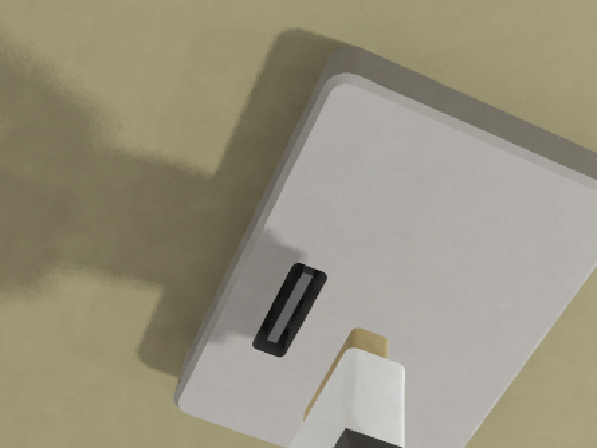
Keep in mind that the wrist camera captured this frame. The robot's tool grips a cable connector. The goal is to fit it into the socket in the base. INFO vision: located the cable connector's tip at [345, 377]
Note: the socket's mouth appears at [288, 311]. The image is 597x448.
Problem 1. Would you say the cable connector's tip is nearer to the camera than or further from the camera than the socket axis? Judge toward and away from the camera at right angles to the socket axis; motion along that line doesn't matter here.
nearer

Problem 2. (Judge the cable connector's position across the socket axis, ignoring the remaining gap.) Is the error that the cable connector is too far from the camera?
No

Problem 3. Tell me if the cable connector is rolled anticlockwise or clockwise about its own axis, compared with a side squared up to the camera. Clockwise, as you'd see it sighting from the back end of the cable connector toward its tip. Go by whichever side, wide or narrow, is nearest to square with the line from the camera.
clockwise

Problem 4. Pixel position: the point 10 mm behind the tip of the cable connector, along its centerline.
[341, 423]

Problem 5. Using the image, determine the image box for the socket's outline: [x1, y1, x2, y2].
[249, 260, 329, 359]

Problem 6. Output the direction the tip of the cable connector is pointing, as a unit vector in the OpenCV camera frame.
[0.00, -0.52, 0.85]

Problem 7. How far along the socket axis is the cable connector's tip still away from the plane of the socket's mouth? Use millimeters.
16.6 mm

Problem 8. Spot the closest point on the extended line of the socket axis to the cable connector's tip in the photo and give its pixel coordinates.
[276, 378]

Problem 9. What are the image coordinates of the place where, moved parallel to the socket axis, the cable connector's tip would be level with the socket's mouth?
[351, 310]
